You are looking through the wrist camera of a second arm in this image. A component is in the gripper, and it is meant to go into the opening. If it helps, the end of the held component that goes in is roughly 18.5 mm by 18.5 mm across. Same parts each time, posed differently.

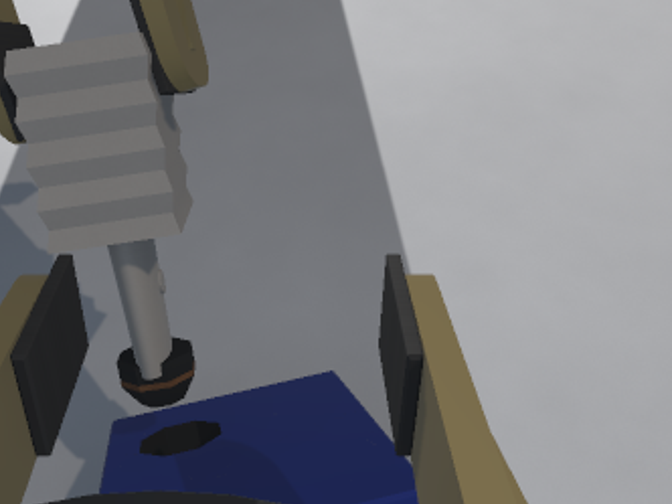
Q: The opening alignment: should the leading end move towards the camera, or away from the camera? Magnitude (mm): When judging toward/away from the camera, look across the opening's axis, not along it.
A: towards, 2.7 mm
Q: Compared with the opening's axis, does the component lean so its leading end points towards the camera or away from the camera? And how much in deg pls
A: away, 7°

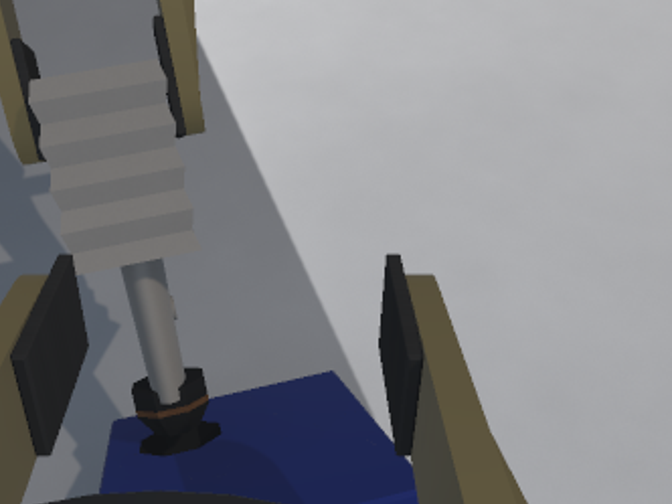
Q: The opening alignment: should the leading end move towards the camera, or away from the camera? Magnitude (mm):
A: 0.0 mm
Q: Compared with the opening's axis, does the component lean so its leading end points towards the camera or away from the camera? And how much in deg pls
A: 0°

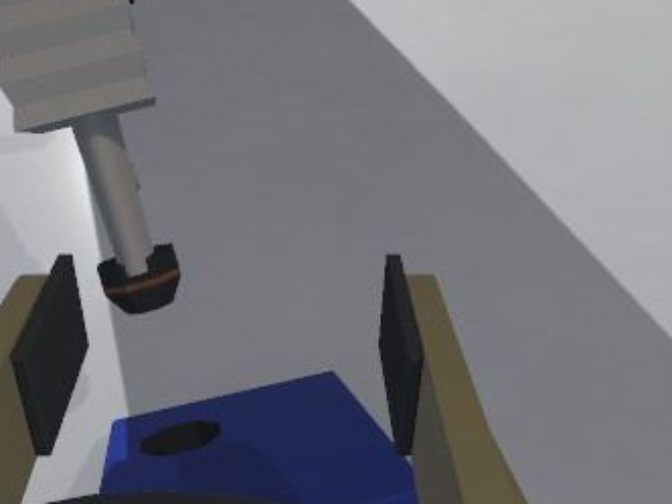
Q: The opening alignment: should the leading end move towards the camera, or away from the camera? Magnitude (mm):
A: away, 6.4 mm
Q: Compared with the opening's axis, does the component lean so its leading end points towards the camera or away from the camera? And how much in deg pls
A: away, 2°

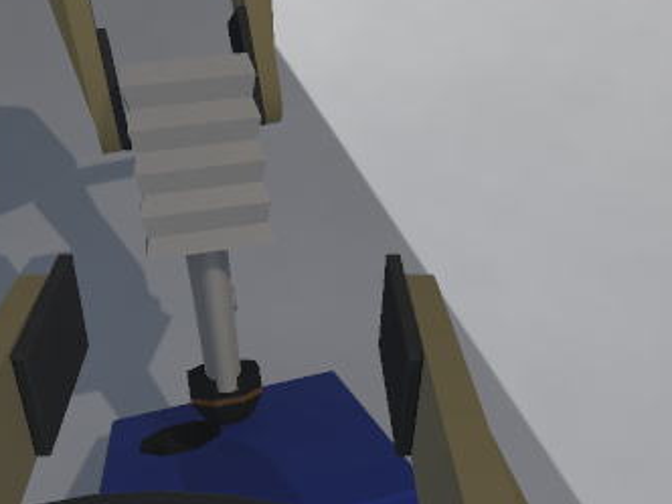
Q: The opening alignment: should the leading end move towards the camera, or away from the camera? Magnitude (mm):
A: towards, 0.4 mm

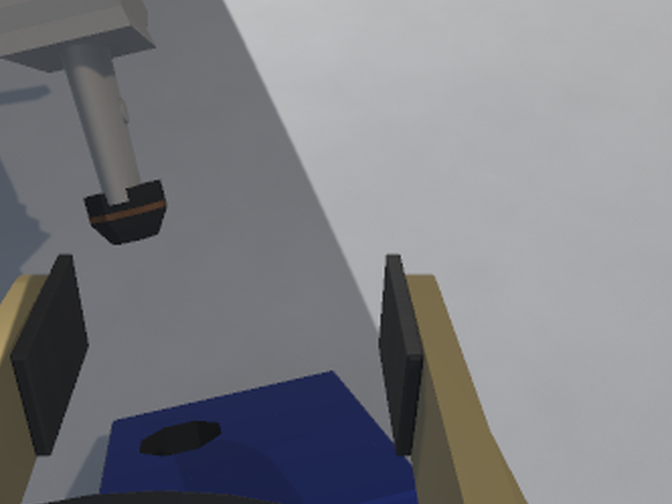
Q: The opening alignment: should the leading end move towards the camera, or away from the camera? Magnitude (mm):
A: towards, 3.2 mm

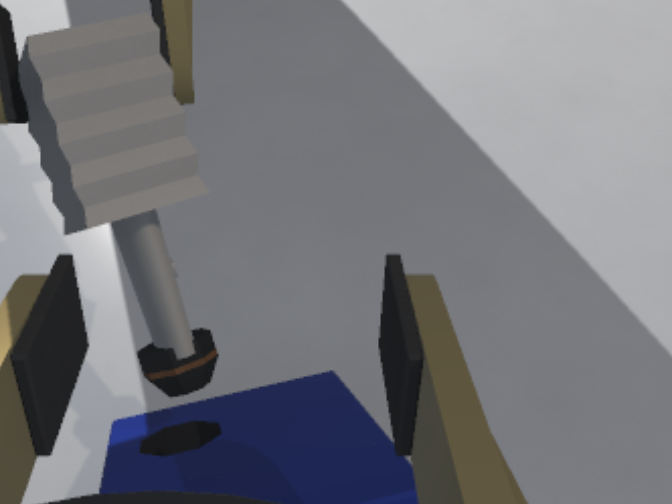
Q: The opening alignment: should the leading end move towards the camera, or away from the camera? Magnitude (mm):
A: towards, 0.1 mm
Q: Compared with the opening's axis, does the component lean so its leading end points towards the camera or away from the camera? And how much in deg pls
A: towards, 3°

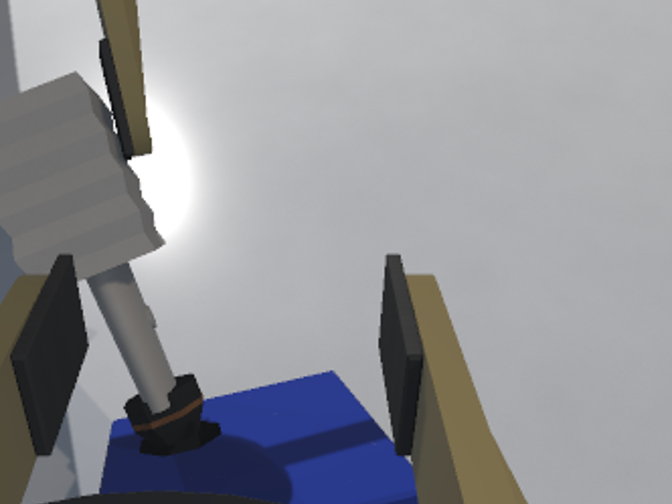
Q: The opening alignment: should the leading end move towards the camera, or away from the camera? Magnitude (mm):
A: away, 3.1 mm
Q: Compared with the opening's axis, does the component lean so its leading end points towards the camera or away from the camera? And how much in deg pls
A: towards, 5°

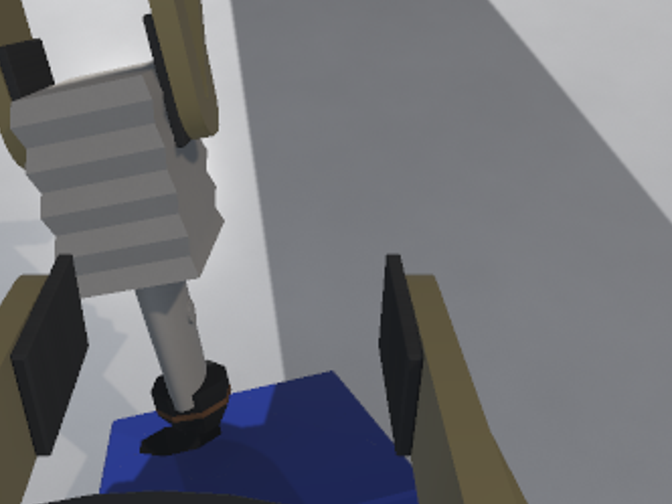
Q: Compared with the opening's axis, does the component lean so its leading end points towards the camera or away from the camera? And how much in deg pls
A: away, 10°
